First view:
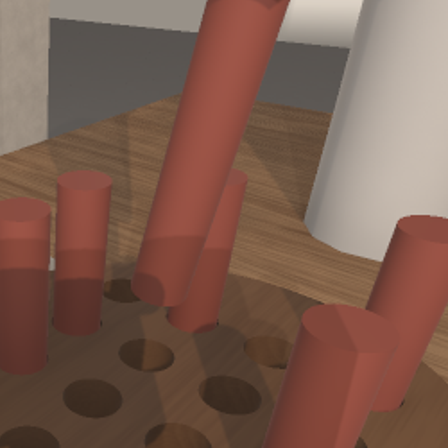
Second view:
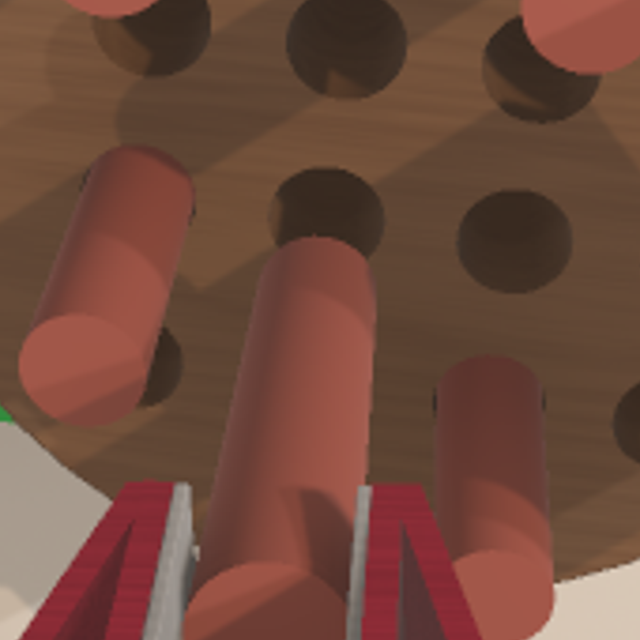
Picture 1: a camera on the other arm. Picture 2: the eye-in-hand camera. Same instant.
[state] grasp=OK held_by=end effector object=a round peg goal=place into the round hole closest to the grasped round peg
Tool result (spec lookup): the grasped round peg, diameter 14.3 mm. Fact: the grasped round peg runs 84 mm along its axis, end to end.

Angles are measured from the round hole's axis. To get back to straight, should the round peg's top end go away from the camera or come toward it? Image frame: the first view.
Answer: Away
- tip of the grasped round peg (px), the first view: [158, 289]
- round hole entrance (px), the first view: [146, 354]
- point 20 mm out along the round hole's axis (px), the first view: [154, 293]
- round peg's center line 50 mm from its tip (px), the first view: [218, 93]
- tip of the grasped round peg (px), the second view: [317, 293]
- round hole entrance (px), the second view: [326, 220]
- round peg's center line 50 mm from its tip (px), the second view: [292, 467]
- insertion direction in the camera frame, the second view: [0.00, -0.41, 0.91]
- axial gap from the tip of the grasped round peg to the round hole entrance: 21.6 mm
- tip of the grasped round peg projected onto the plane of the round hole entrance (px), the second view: [328, 214]
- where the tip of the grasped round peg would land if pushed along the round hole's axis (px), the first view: [148, 356]
